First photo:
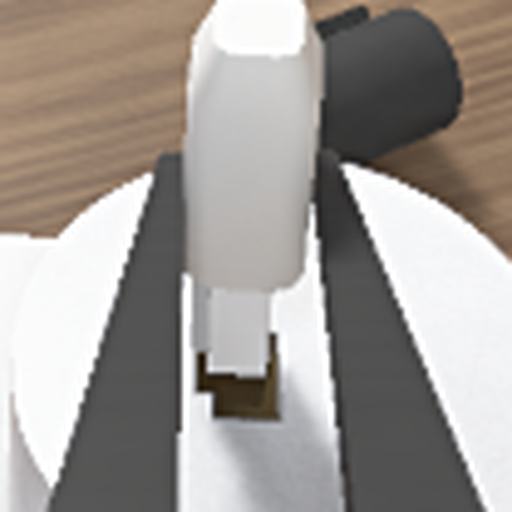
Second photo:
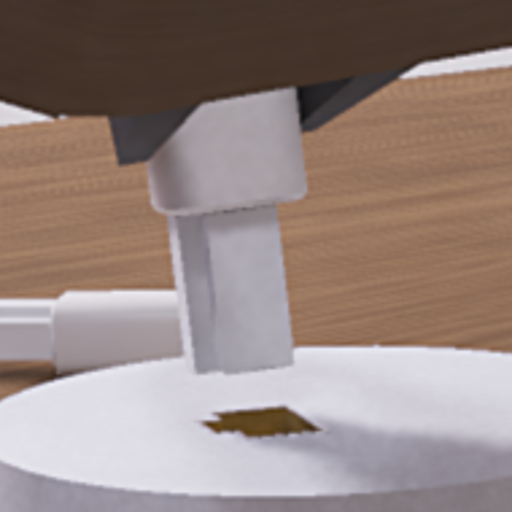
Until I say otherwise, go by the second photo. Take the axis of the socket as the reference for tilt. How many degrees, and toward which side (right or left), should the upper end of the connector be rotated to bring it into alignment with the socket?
5° to the right
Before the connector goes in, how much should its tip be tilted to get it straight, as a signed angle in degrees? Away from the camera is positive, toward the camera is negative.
+4°
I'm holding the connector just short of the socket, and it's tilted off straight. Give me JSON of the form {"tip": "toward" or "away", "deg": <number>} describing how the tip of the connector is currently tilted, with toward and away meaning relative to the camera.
{"tip": "toward", "deg": 4}
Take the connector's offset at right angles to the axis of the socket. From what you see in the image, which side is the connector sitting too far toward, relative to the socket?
The left
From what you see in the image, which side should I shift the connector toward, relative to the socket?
The right
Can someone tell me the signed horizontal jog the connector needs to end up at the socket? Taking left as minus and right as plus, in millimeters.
+1.6 mm
